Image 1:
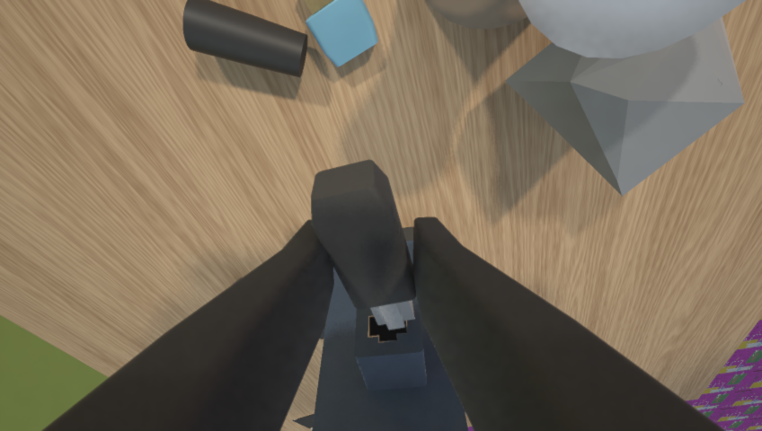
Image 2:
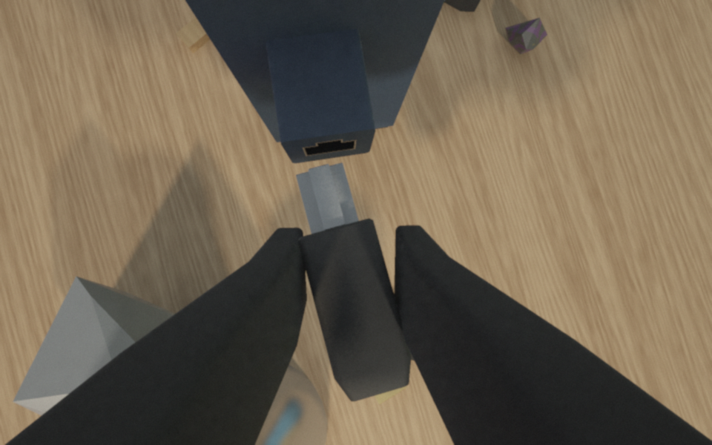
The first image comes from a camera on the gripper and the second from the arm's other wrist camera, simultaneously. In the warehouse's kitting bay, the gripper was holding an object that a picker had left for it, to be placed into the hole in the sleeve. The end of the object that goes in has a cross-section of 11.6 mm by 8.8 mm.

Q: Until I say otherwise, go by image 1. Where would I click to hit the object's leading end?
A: x=395, y=313
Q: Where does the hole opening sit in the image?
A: x=387, y=324
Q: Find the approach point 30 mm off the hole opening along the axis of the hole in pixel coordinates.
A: x=374, y=262
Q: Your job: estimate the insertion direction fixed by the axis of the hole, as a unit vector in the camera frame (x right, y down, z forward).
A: [0.14, 0.77, 0.62]
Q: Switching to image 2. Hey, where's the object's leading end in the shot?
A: x=320, y=171
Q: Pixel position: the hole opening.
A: x=330, y=148
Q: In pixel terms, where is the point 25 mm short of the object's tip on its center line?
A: x=346, y=269
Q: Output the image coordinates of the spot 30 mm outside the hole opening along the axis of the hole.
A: x=348, y=267
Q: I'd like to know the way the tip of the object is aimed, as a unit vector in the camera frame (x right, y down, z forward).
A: [-0.27, -0.96, 0.08]
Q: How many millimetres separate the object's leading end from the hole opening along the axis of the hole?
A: 5.3 mm
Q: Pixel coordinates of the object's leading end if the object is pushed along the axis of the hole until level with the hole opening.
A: x=317, y=150
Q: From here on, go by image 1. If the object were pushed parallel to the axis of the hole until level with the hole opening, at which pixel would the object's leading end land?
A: x=397, y=322
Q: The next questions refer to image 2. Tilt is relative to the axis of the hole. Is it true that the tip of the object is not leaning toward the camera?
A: Yes
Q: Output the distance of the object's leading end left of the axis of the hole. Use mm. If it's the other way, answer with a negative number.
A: +3.3
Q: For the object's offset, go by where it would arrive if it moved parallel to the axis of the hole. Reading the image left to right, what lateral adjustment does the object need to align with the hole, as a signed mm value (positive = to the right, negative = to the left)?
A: +3.3 mm
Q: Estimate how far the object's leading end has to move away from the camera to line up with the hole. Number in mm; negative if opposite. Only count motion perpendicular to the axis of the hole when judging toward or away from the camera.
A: -0.4
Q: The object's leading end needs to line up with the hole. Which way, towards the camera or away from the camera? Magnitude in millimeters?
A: 0.4 mm towards
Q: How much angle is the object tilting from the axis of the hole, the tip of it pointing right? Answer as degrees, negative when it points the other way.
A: -6
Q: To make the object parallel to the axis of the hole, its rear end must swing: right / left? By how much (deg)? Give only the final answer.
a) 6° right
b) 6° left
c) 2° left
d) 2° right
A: b
